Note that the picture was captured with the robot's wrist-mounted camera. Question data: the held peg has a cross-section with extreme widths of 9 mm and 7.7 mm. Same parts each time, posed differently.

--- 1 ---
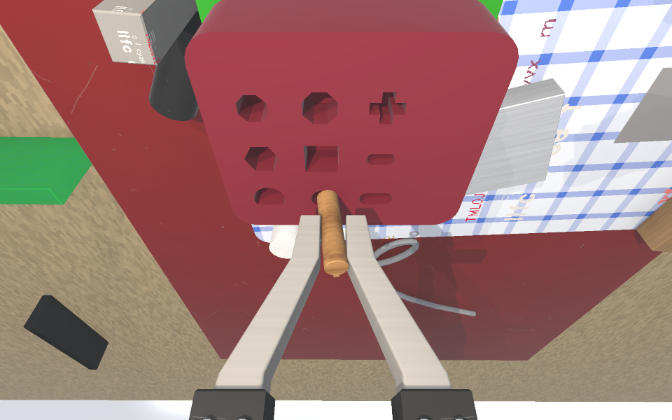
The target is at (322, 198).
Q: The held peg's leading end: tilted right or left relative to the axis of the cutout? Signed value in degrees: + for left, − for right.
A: +6

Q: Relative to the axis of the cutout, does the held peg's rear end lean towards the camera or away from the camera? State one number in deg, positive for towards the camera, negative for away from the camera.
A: +2

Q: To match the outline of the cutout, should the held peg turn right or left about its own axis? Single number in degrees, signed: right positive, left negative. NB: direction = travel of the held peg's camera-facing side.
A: 0

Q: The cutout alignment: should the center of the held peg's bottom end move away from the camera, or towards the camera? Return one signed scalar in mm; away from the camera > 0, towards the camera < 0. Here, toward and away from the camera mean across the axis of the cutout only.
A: +1.4

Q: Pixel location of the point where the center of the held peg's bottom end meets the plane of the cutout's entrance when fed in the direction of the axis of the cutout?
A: (327, 196)

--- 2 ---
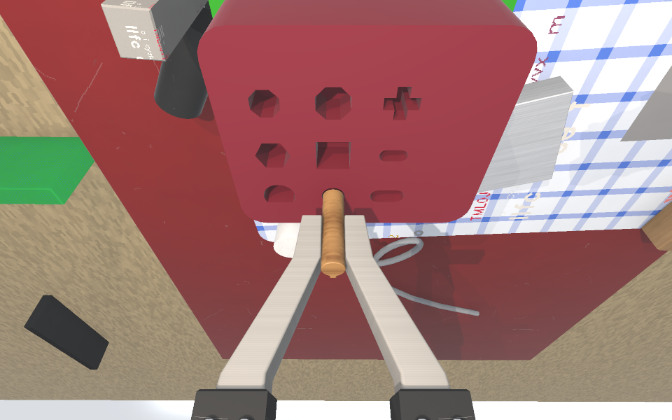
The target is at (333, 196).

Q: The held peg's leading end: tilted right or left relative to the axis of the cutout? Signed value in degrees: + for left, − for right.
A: 0

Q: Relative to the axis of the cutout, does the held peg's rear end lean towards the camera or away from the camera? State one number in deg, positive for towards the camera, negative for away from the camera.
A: 0

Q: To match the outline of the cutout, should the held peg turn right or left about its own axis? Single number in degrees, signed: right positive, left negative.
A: 0

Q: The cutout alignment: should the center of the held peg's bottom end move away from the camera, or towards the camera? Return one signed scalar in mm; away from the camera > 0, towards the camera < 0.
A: 0.0

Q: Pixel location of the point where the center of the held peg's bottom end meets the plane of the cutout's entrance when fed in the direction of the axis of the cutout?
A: (333, 196)

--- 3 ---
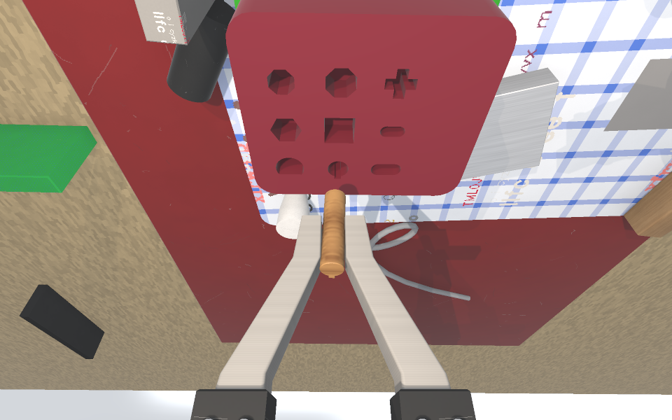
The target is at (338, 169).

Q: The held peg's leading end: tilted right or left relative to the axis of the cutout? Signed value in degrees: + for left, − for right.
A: -2

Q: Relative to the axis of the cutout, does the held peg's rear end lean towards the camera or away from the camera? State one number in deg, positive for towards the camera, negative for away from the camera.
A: +1

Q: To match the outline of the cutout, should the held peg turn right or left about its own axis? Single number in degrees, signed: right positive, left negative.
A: +1

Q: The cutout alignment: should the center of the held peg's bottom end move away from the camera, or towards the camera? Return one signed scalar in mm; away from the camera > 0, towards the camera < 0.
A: +3.9

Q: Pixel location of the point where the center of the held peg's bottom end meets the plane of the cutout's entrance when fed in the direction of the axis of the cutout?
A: (335, 161)

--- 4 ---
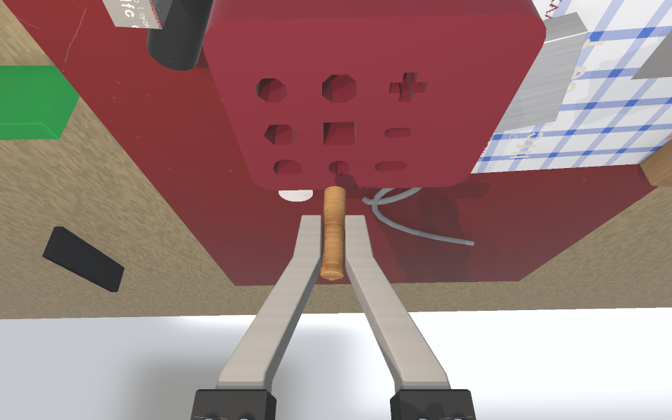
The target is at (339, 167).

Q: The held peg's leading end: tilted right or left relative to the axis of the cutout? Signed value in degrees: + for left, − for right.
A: -3

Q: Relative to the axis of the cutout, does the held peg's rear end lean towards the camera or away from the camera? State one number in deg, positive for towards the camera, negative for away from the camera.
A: -2

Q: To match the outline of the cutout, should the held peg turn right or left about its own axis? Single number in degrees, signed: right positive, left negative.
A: -1

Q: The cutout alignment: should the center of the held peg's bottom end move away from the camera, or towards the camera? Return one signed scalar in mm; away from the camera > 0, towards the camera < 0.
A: +2.8

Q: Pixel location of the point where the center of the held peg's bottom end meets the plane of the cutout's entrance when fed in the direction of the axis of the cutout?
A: (334, 163)

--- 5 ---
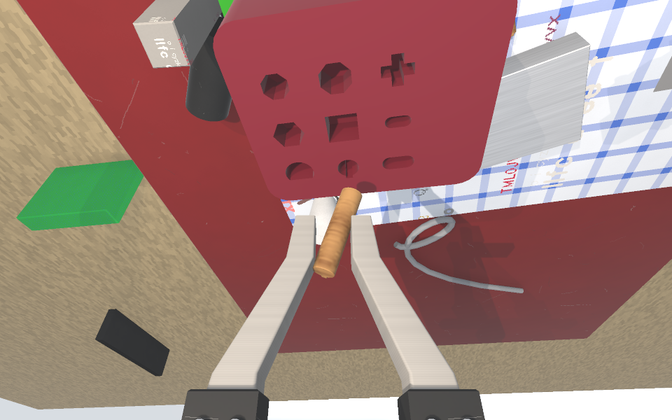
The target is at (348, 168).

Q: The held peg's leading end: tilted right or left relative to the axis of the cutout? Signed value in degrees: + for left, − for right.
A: -19

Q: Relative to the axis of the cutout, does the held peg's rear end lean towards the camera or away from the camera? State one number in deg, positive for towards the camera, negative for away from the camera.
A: -11

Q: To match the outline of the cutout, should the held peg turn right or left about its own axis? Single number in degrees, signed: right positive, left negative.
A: -8

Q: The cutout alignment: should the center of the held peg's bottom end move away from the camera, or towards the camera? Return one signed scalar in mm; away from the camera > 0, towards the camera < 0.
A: +2.9

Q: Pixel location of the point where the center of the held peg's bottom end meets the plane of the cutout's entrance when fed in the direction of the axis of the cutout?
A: (350, 162)

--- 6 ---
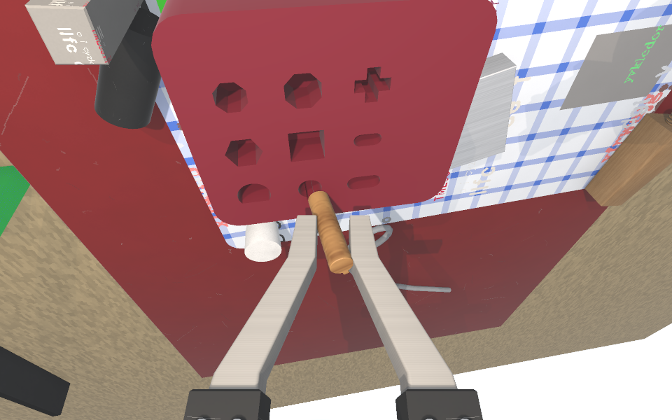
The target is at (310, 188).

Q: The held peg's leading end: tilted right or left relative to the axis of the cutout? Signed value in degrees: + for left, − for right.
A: +6

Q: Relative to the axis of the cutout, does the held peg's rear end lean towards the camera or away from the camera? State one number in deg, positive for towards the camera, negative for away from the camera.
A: +3

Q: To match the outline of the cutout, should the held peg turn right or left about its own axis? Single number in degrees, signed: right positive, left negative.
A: +19

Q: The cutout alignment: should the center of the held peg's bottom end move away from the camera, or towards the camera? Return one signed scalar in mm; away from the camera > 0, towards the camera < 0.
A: -5.0

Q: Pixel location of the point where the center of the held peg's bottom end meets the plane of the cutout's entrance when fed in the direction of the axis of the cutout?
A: (317, 197)

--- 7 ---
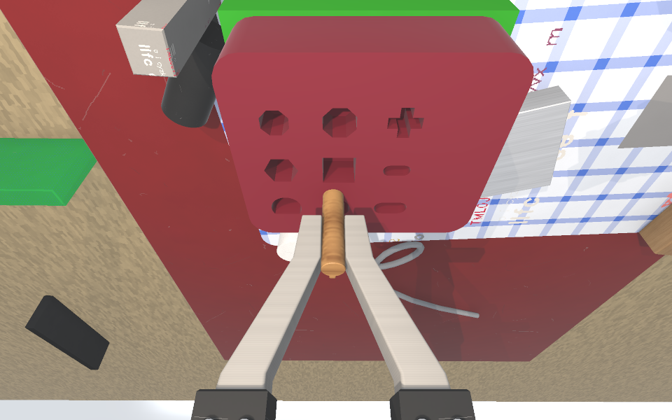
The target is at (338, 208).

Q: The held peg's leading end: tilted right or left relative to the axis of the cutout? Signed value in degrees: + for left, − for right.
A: 0

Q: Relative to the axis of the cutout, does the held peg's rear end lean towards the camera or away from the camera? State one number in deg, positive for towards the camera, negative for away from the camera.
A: 0

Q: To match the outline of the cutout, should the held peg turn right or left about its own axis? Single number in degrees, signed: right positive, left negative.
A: -3

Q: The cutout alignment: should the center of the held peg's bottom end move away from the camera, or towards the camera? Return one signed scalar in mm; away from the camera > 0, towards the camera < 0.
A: +6.6

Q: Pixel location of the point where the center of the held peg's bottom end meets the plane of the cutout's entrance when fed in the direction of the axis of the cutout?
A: (333, 195)
